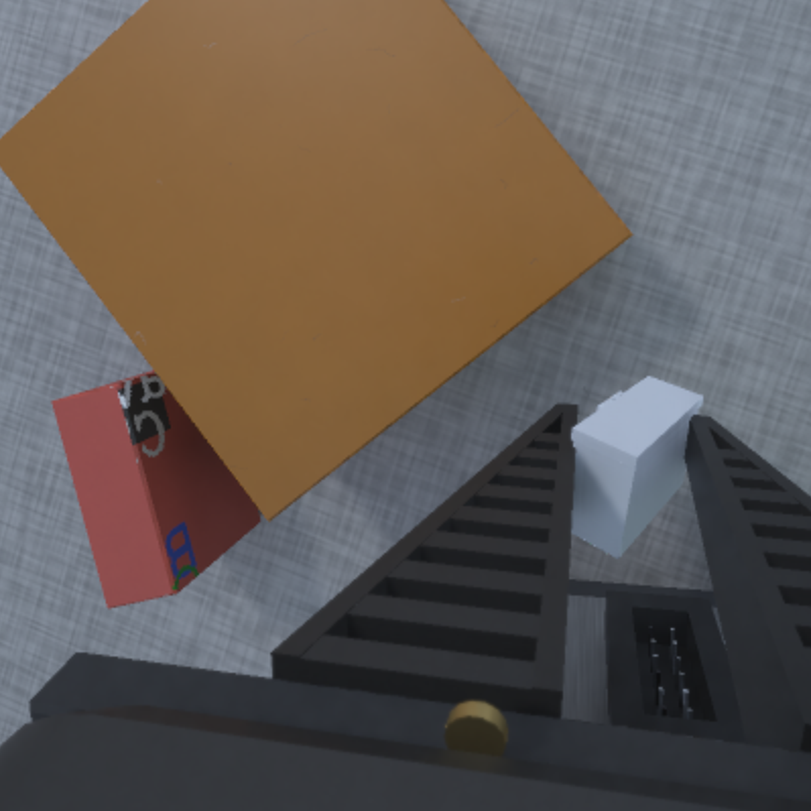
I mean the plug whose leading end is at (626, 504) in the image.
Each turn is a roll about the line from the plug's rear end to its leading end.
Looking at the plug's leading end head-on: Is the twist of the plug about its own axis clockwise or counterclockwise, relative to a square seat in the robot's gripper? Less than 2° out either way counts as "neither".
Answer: counterclockwise
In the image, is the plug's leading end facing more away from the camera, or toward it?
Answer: away
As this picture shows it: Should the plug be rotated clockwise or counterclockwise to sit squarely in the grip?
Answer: counterclockwise
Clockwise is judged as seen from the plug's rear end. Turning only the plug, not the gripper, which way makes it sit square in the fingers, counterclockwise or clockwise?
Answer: counterclockwise
